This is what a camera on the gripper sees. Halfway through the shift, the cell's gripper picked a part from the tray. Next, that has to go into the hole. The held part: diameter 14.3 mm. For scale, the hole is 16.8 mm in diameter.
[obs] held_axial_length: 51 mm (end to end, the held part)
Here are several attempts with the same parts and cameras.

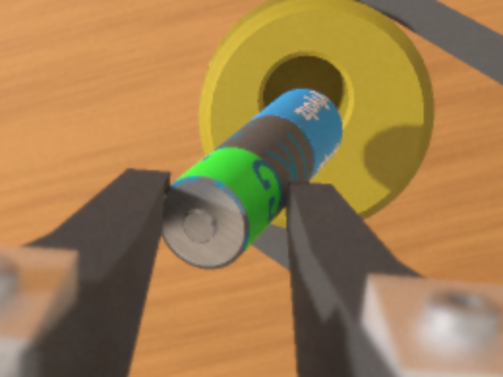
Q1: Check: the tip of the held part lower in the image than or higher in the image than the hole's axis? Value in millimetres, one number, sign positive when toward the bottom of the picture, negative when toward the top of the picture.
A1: +3
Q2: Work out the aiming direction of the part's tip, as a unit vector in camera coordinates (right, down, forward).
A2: [0.37, -0.43, 0.82]

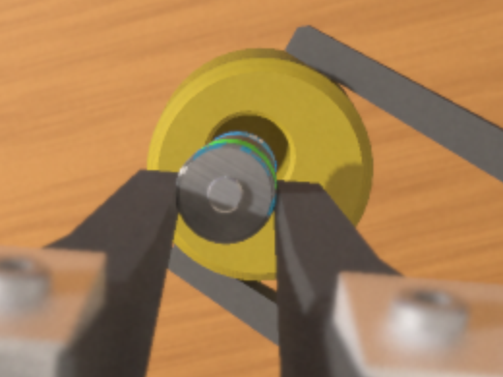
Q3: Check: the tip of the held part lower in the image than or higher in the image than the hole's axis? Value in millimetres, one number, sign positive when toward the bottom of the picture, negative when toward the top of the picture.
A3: -1
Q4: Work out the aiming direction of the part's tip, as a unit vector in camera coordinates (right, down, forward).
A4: [0.07, -0.20, 0.98]

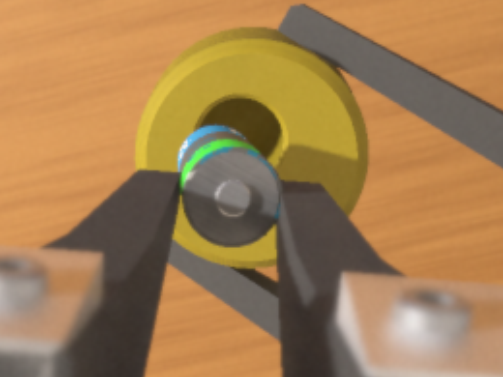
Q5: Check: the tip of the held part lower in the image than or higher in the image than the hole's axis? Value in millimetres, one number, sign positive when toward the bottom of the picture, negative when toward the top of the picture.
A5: +2
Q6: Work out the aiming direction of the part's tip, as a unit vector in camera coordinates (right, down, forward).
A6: [-0.04, -0.24, 0.97]

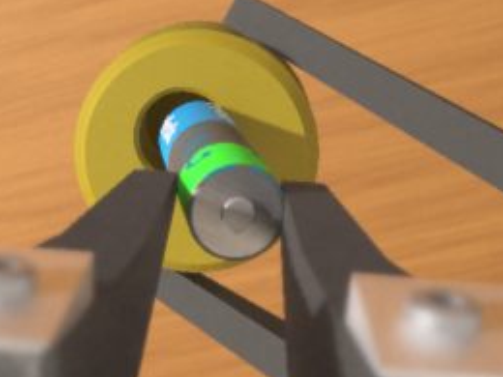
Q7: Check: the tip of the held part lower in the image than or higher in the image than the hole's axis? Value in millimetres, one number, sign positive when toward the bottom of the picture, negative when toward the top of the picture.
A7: 0
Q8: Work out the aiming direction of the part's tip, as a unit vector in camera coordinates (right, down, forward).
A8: [-0.11, -0.37, 0.92]

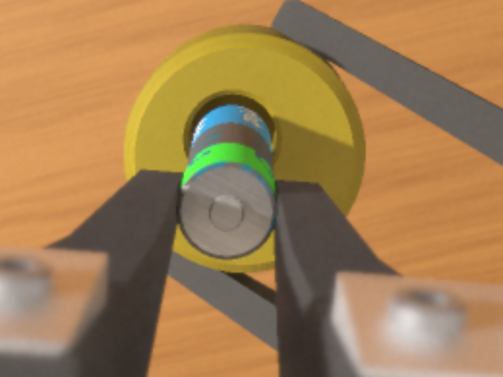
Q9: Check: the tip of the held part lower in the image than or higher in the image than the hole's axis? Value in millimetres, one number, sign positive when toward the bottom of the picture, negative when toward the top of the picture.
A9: 0
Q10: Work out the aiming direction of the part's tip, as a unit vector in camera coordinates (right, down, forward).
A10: [0.04, -0.35, 0.94]

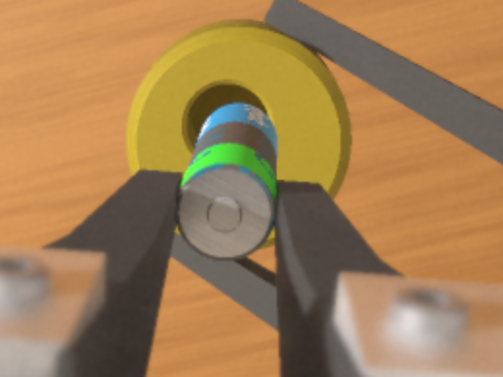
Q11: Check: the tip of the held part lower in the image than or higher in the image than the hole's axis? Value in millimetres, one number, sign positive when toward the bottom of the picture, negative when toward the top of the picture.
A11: -1
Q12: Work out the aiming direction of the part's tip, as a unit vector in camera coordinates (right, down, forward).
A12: [0.07, -0.36, 0.93]

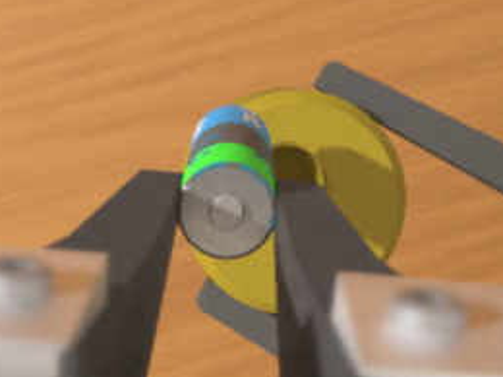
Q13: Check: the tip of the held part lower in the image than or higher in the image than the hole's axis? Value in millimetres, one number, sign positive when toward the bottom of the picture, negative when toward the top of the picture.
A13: -10
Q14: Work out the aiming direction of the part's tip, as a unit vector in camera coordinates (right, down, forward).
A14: [0.04, -0.35, 0.94]

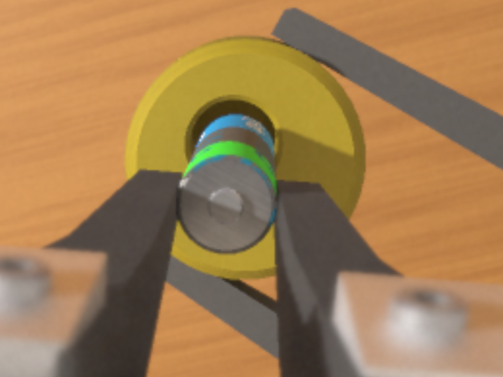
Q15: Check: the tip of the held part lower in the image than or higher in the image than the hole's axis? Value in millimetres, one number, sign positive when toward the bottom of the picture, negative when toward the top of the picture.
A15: +1
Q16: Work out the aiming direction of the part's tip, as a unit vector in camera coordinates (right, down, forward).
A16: [0.06, -0.30, 0.95]
